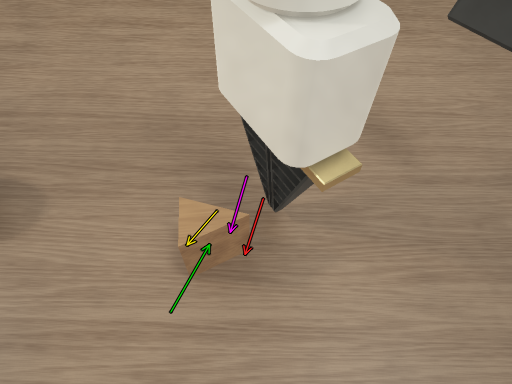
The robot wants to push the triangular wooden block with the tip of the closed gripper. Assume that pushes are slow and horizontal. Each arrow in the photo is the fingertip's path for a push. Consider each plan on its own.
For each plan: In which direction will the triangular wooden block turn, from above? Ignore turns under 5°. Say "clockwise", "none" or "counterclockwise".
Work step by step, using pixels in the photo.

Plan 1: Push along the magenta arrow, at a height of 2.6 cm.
Center of mass: (206, 237)
Path: (246, 176) to (230, 232)
Looking along the push, its line passes 1.3 cm left of the center of mass.
Pushing on the left turns it clockwise.
Answer: clockwise

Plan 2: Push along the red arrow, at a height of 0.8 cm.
Center of mass: (206, 237)
Path: (263, 198) to (245, 254)
Looking along the push, its line passes 2.3 cm left of the center of mass.
Pushing on the left turns it clockwise.
Answer: clockwise
